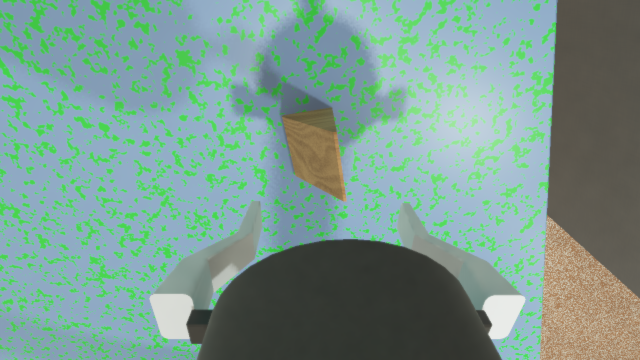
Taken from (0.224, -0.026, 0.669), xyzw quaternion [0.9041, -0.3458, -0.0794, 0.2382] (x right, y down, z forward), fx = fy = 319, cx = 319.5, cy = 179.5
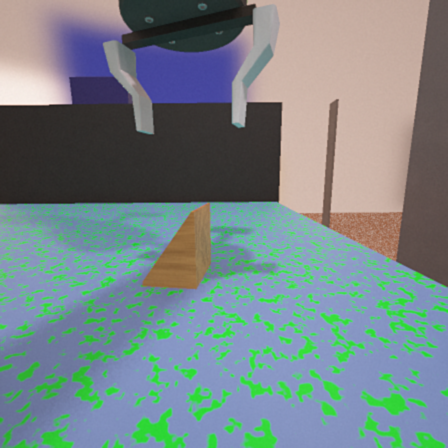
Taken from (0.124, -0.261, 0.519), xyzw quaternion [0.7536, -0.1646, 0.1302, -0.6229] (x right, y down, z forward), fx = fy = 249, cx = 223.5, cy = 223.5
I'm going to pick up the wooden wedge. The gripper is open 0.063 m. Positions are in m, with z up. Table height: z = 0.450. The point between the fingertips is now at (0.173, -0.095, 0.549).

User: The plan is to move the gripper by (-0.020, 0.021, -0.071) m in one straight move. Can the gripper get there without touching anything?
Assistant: No

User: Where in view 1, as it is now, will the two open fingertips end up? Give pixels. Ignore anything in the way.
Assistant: (232, 147) and (329, 149)

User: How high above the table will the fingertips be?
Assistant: 0.028 m
